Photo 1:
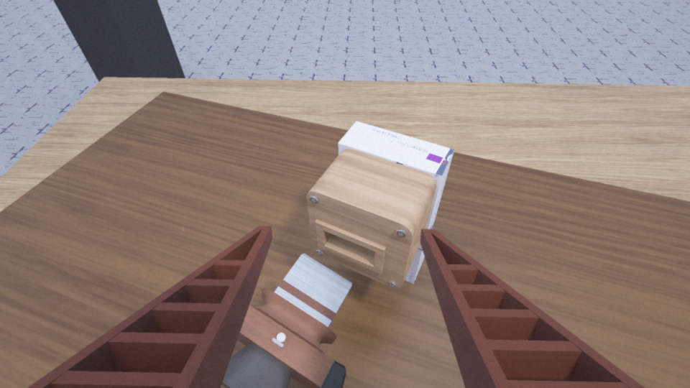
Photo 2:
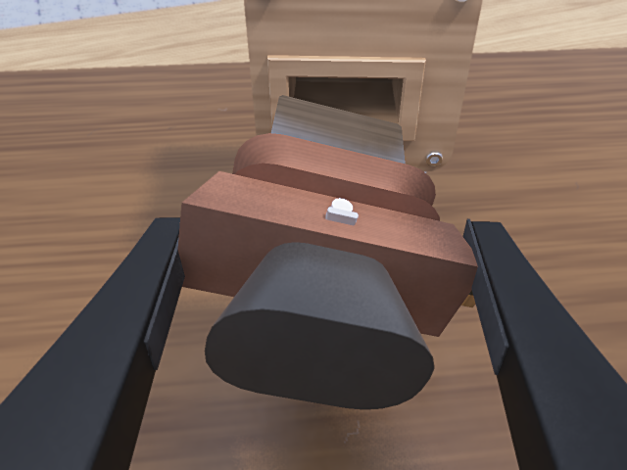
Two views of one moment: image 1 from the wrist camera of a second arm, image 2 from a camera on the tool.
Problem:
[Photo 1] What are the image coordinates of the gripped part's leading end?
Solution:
(325, 272)
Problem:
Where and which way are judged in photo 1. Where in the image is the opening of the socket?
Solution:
(348, 248)
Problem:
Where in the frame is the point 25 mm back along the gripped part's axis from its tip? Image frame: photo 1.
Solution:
(299, 313)
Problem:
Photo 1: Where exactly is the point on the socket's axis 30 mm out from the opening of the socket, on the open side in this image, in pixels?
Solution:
(322, 292)
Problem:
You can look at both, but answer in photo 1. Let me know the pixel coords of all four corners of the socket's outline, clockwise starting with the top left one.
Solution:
(323, 231), (374, 252), (373, 266), (324, 245)
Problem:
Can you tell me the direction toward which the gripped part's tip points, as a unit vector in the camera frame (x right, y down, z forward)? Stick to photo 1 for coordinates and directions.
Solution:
[0.48, -0.66, 0.57]
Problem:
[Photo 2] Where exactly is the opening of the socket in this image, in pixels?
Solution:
(344, 102)
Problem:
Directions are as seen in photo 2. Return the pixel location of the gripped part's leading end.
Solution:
(334, 130)
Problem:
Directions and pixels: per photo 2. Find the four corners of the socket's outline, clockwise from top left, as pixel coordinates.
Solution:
(288, 77), (403, 79), (398, 125), (290, 123)
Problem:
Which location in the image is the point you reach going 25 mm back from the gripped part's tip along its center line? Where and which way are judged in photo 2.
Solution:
(330, 195)
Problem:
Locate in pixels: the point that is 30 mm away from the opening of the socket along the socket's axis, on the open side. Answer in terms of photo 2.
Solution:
(345, 163)
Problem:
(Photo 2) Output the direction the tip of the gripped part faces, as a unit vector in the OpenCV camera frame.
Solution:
[0.05, -0.69, 0.72]
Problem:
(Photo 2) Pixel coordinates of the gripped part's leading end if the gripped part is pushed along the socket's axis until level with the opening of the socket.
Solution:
(335, 91)
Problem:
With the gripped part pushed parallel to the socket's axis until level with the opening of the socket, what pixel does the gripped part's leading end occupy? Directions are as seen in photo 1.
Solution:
(344, 243)
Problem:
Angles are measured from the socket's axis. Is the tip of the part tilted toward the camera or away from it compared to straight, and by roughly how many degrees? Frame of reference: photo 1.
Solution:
Toward the camera, 3°
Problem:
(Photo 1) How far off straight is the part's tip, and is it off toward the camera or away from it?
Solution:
3°, toward the camera
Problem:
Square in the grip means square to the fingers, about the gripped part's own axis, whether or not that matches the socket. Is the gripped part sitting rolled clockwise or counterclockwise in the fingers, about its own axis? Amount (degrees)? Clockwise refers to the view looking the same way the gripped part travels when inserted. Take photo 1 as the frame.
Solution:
14 degrees clockwise
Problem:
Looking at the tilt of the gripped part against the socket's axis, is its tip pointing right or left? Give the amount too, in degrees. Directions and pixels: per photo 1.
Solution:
1 degree right
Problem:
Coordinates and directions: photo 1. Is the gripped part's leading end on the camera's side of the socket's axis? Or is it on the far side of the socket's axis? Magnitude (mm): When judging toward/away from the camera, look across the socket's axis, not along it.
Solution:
2.3 mm to the camera's side
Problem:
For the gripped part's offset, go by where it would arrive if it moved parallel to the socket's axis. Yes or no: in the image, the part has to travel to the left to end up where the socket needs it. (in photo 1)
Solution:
No
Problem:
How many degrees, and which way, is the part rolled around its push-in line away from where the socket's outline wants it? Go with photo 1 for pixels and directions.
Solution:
14° clockwise.
